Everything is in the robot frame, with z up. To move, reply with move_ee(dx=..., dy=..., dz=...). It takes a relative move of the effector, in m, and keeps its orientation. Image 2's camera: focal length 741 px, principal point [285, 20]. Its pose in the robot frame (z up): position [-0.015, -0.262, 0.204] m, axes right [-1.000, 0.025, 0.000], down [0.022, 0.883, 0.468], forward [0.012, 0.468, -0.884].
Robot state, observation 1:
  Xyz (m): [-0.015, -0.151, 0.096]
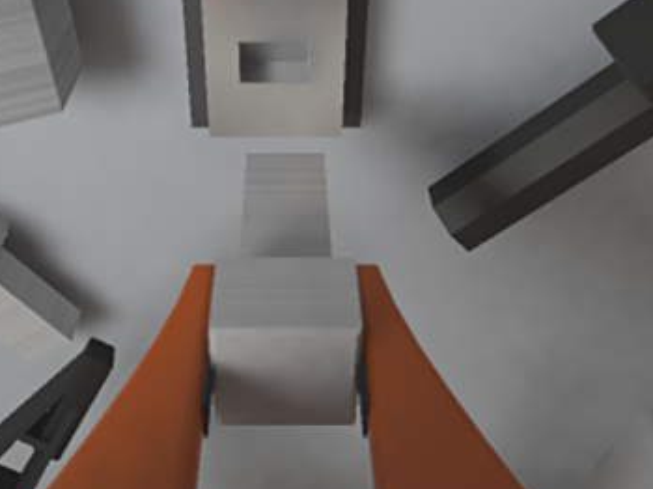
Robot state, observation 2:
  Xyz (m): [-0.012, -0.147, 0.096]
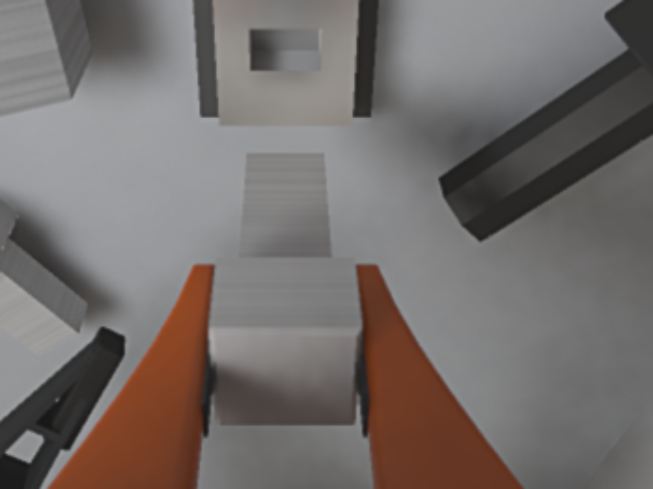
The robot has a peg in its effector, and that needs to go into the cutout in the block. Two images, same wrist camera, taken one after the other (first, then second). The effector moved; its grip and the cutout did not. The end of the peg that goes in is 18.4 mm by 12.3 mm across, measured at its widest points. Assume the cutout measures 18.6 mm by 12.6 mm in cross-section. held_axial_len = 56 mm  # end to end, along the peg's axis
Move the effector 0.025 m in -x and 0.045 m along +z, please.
move_ee(dx=-0.025, dy=0.000, dz=0.045)

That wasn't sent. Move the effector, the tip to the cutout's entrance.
move_ee(dx=0.000, dy=-0.019, dz=-0.027)

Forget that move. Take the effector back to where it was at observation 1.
move_ee(dx=-0.003, dy=-0.004, dz=0.000)
